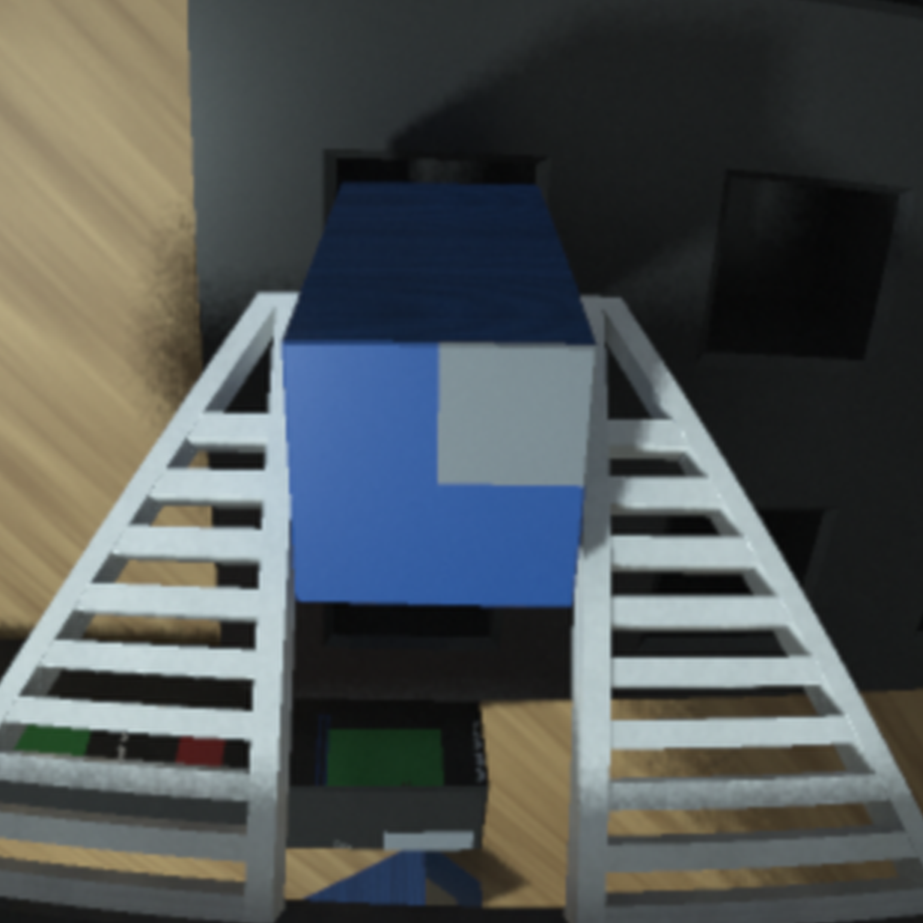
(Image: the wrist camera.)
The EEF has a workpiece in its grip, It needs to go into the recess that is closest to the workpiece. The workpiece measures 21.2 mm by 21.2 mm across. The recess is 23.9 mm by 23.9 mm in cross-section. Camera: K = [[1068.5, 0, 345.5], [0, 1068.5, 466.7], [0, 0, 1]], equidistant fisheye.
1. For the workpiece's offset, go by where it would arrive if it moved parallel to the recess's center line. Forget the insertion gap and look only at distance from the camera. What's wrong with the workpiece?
Too close to the camera.
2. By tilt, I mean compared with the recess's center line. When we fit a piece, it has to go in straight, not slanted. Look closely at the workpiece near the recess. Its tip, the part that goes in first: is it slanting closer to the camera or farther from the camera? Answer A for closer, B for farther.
B
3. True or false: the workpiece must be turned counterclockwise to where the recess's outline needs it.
False
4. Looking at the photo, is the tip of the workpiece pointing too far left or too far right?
It's pointing too far right.
